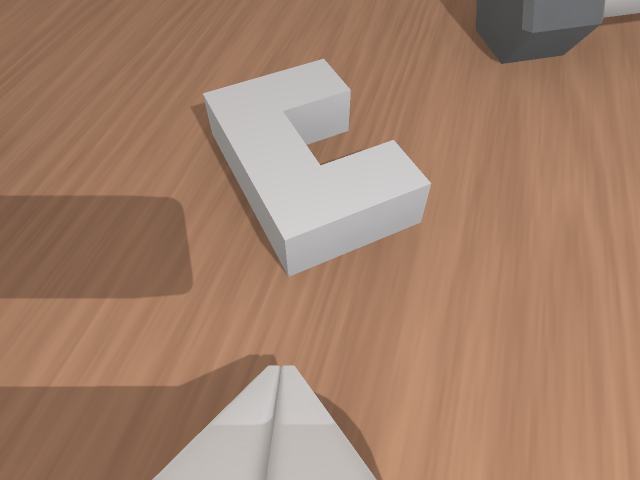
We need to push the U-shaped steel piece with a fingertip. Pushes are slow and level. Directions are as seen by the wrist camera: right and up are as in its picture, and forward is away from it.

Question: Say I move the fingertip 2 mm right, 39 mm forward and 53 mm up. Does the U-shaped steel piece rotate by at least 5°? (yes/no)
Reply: no
